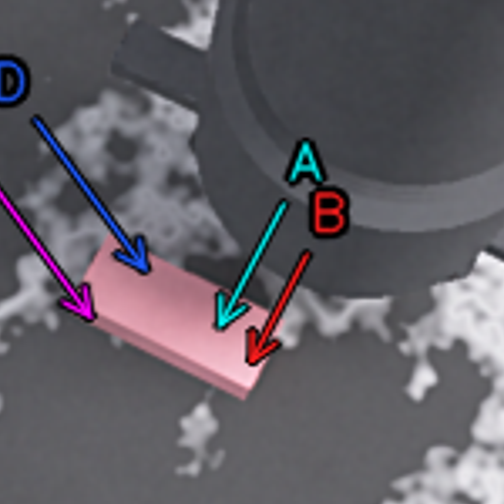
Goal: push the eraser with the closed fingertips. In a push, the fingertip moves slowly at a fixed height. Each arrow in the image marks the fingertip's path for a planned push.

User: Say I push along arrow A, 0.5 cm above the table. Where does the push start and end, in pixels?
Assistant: From (284, 203) to (220, 324)

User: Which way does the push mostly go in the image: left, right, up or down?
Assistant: down

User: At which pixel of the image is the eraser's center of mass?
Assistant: (177, 317)

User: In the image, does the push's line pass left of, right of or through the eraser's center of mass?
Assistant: Right of it

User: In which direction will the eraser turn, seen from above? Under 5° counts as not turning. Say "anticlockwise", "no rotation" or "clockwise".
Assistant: clockwise
